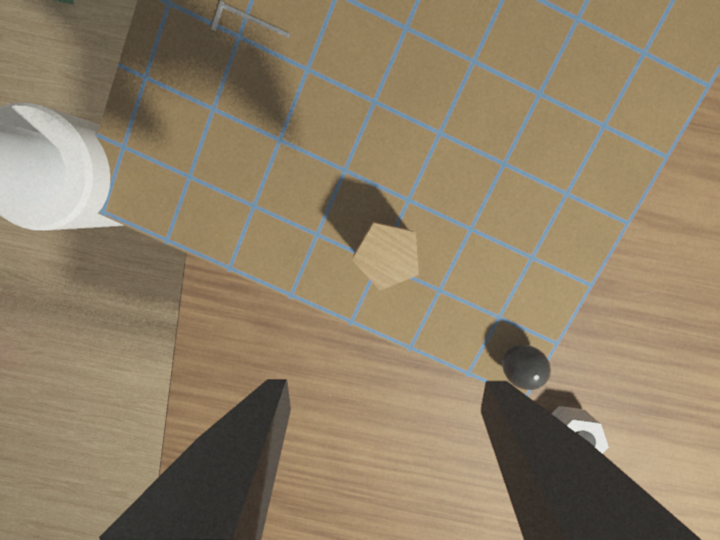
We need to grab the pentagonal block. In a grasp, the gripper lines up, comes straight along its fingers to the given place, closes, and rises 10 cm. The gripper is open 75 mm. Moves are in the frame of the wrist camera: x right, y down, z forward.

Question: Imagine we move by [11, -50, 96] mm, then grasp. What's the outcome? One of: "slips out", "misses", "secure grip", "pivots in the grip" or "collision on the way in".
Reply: misses
